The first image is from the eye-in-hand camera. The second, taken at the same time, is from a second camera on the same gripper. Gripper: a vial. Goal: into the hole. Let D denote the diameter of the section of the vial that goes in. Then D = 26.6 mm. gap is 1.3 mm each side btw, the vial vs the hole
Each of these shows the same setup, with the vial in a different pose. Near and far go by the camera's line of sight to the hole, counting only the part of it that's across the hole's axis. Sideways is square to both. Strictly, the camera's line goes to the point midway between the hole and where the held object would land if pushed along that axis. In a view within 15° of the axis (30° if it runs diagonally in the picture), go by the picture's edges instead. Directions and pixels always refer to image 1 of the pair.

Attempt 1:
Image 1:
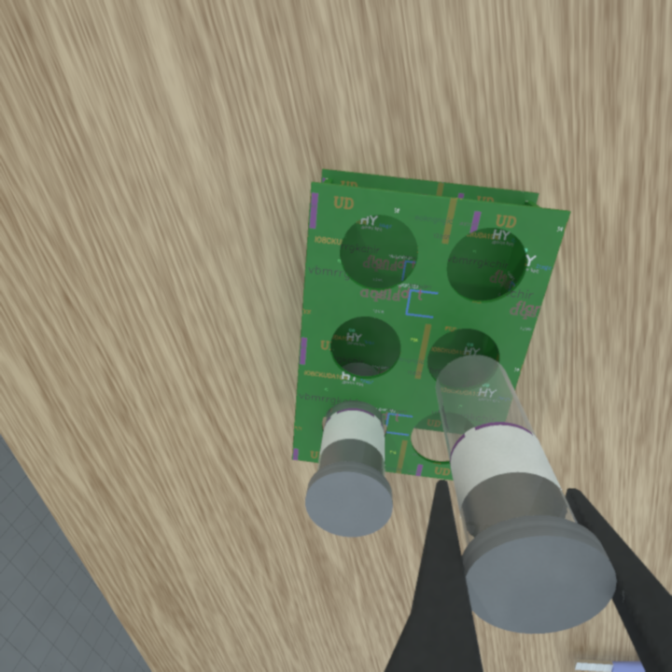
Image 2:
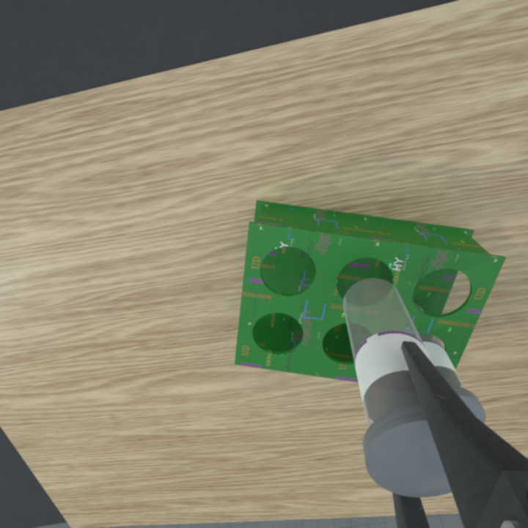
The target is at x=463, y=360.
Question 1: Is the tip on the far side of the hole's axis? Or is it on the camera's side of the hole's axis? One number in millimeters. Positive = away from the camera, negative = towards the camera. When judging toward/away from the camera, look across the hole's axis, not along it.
0.0
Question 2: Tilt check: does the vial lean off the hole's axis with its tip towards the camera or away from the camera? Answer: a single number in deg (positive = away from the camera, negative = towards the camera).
0.0
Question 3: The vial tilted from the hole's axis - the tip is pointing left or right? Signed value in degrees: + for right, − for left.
0.0

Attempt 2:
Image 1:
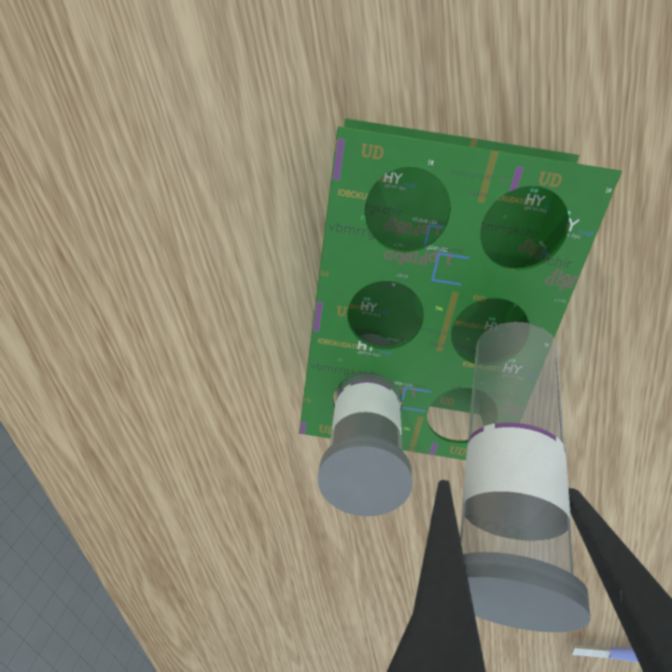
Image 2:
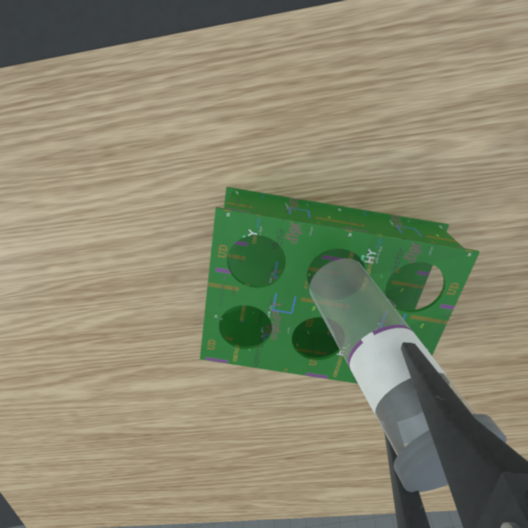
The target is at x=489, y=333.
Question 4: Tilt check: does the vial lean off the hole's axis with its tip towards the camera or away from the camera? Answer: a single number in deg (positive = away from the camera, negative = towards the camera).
-10.4
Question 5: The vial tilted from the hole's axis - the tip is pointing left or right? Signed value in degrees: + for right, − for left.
18.2

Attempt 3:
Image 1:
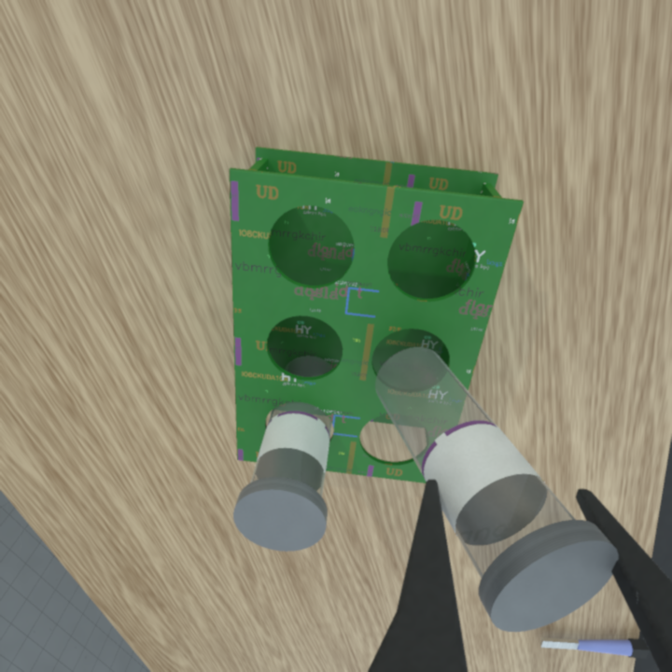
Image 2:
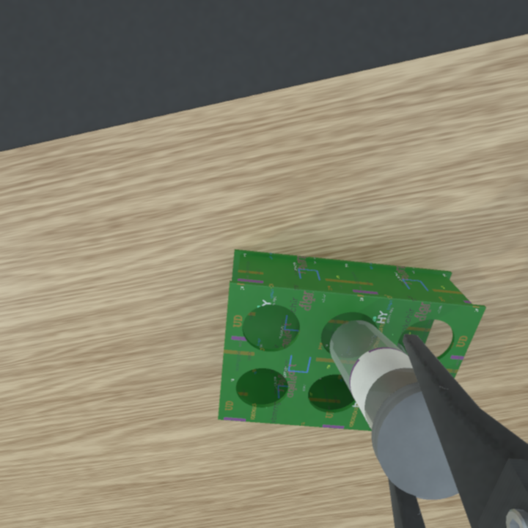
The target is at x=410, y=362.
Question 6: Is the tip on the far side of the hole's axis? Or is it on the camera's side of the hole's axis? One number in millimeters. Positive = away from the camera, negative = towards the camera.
1.8
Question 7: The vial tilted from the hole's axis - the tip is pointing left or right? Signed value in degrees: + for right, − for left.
-19.8

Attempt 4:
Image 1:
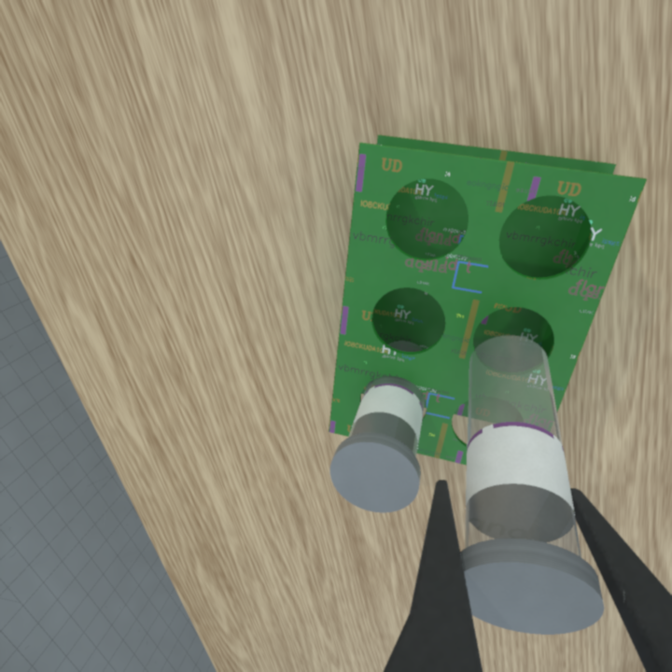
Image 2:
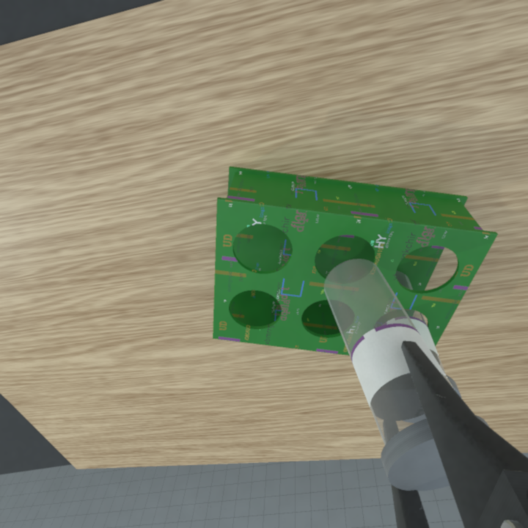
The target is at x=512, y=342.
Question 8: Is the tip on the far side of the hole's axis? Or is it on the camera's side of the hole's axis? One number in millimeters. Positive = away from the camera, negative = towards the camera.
1.4
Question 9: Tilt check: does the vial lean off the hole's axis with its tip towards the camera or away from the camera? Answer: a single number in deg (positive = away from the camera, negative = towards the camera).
-10.7
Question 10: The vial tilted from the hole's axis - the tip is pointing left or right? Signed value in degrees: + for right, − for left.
2.2

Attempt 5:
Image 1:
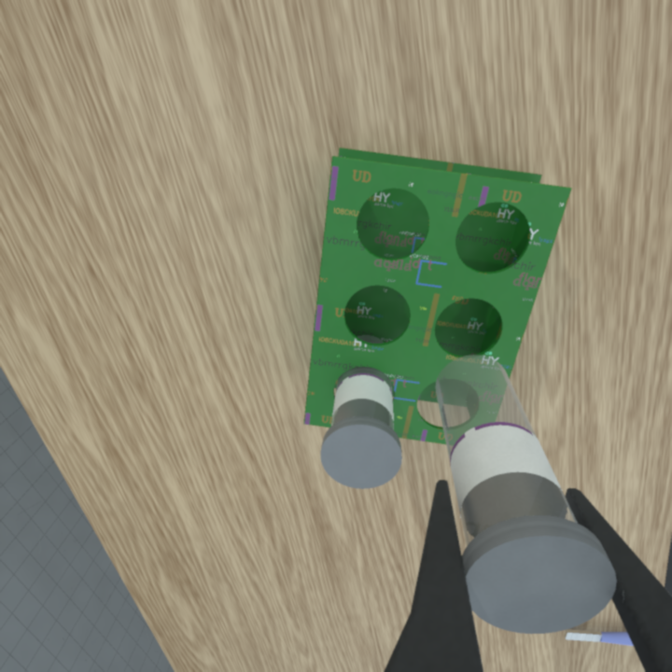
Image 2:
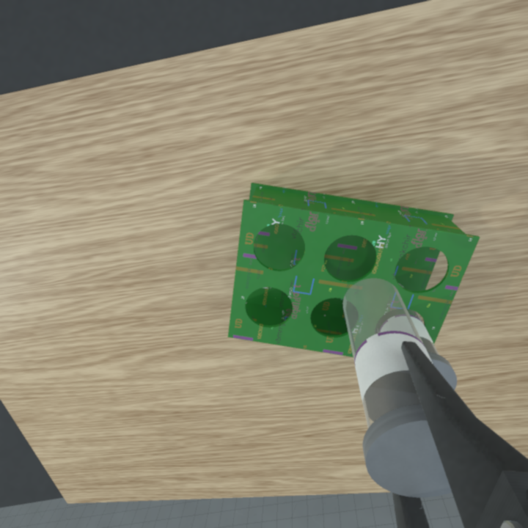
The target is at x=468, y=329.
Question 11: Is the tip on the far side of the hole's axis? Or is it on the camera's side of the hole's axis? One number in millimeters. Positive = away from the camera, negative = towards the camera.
3.4
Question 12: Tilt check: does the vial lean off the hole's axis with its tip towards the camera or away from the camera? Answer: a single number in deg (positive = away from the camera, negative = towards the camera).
0.0
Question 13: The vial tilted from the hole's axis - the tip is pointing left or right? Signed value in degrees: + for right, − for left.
0.0

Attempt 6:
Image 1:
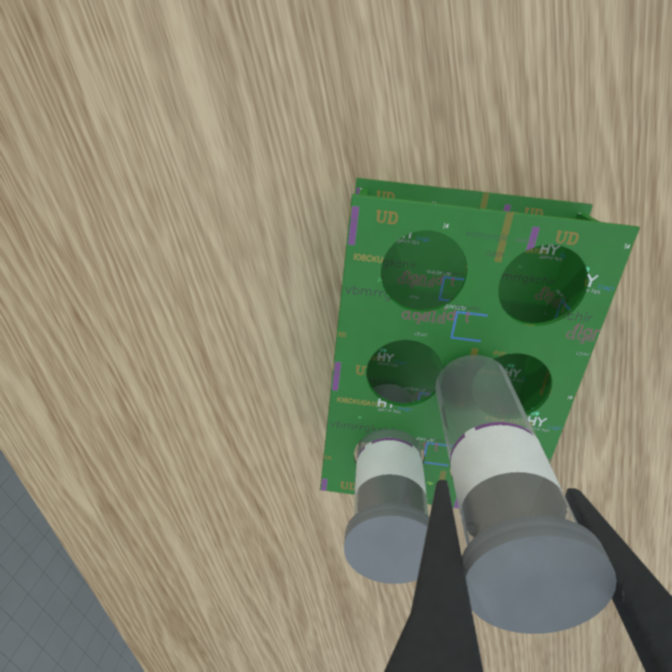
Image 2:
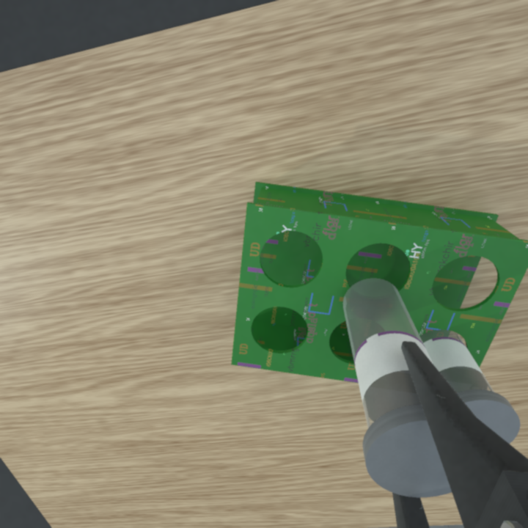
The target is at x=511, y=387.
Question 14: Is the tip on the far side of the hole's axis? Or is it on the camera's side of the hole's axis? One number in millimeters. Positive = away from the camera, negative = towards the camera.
-7.7
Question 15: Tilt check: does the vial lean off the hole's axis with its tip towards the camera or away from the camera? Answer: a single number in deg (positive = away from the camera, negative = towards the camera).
0.0
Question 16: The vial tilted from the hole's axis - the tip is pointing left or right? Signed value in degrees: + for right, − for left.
0.0
